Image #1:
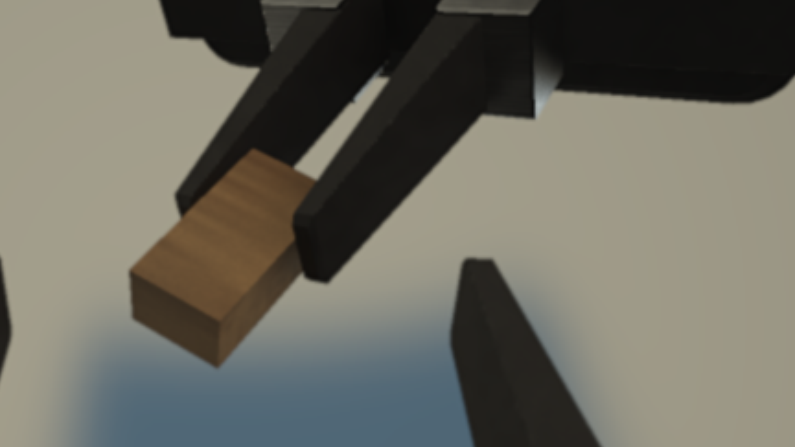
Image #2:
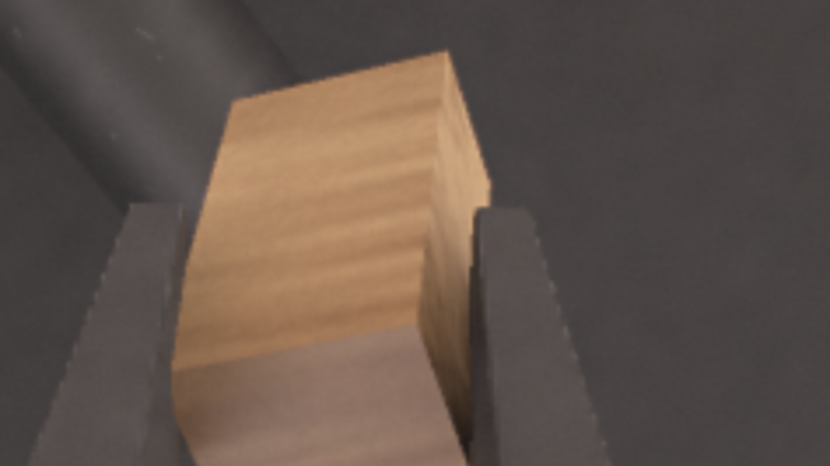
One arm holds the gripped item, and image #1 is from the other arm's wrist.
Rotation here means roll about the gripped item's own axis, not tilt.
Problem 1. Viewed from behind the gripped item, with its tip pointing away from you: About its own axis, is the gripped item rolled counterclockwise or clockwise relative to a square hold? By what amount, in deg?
18° counterclockwise

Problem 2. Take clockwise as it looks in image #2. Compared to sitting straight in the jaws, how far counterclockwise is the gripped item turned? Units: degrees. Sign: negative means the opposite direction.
18

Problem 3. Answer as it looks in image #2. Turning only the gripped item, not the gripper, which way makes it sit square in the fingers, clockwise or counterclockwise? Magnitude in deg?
18° clockwise

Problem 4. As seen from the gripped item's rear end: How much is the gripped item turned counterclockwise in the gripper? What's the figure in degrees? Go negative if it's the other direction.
18
